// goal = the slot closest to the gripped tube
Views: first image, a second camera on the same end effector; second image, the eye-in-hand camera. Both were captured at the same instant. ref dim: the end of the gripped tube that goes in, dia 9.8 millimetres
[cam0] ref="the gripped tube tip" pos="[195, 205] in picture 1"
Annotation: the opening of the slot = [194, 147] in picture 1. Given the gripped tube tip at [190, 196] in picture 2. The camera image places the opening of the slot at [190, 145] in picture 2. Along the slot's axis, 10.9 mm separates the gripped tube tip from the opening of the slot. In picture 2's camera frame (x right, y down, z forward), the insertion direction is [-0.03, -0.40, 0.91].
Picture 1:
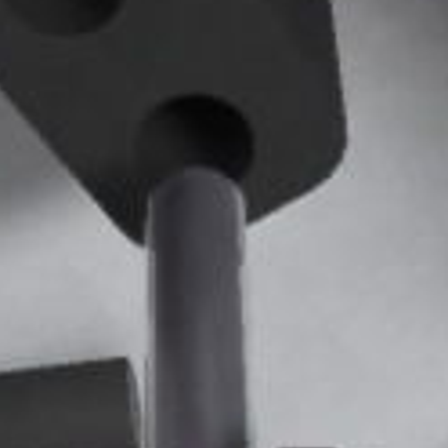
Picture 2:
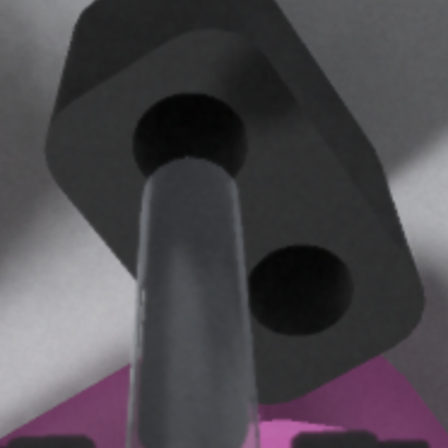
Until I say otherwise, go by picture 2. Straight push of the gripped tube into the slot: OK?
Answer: Yes. It's lined up and straight, so slide it straight in.
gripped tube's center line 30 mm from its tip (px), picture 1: [199, 403]
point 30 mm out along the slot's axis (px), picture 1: [198, 329]
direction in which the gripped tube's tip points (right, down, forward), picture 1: [-0.01, -0.73, 0.68]
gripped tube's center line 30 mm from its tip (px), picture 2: [192, 380]
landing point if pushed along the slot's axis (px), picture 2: [190, 149]
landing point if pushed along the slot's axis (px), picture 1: [194, 144]
